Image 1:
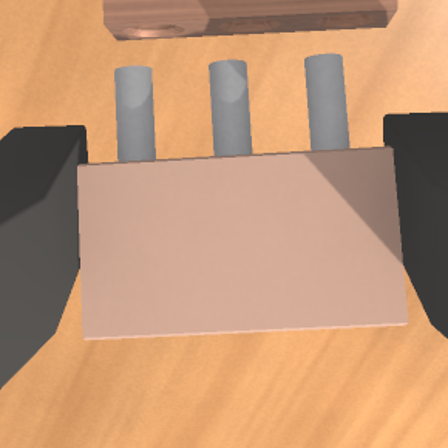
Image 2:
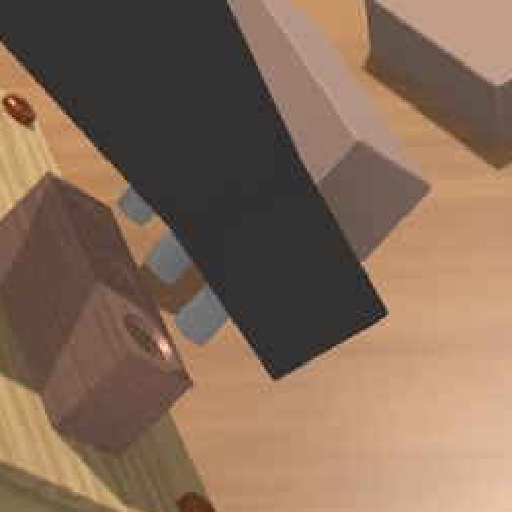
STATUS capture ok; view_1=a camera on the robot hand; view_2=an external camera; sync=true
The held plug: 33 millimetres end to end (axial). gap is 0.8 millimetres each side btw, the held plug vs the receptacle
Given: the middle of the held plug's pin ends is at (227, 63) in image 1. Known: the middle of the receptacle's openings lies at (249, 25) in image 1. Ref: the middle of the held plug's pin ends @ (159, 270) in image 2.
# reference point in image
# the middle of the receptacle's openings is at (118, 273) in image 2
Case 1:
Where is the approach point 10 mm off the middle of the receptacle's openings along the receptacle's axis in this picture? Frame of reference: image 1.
(253, 105)

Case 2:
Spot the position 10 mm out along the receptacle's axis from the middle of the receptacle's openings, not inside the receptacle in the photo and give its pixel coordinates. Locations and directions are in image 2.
(173, 218)

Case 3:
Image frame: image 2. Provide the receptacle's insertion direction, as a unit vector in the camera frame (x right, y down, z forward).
[-0.70, 0.69, 0.19]

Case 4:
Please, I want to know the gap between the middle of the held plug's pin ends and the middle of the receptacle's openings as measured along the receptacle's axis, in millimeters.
4 mm

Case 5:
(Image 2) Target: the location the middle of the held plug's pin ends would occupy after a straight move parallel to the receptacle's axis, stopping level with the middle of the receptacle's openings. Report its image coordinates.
(134, 294)

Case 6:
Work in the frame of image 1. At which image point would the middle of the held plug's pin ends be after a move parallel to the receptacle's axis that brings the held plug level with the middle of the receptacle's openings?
(226, 29)

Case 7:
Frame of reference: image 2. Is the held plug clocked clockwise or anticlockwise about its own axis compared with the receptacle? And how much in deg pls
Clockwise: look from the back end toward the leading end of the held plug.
clockwise, 1.7 degrees

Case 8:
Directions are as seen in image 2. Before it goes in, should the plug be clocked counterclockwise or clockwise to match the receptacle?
counterclockwise

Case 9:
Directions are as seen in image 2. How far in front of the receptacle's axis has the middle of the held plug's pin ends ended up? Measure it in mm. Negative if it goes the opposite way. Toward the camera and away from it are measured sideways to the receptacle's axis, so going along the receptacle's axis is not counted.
1

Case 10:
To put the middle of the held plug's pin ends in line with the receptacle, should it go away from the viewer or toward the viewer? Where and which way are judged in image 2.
away

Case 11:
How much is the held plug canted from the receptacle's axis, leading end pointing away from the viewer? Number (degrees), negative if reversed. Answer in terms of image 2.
0.5

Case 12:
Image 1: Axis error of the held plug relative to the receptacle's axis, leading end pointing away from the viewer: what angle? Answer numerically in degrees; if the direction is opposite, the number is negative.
2.2

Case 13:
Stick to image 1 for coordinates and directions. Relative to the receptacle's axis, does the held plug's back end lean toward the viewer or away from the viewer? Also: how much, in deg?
toward, 2.2 degrees
